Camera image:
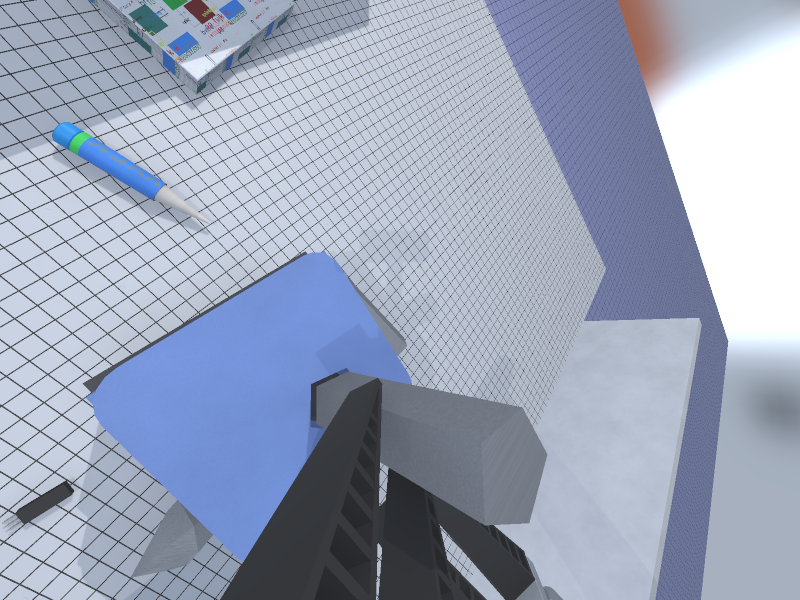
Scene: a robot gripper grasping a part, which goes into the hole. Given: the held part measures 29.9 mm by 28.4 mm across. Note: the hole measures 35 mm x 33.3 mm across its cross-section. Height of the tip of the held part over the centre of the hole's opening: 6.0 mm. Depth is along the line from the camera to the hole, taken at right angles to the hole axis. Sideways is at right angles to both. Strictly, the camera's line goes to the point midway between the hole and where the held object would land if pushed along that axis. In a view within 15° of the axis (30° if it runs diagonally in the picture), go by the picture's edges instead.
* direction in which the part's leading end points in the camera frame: [-0.58, 0.09, 0.81]
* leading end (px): (339, 401)
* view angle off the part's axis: 27.8°
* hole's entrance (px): (337, 401)
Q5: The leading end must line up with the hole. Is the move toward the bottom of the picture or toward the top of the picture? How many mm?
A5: down, 0.4 mm
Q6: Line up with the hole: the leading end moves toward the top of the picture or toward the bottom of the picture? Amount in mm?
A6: down, 0.4 mm
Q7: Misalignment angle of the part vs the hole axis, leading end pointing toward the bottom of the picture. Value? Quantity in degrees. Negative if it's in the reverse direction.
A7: +0.4
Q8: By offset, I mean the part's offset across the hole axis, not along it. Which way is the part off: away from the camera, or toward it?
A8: toward
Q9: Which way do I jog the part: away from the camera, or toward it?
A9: away
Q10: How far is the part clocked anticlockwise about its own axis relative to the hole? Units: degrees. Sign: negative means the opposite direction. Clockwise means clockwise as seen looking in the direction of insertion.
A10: 0.0
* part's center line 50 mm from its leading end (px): (393, 422)
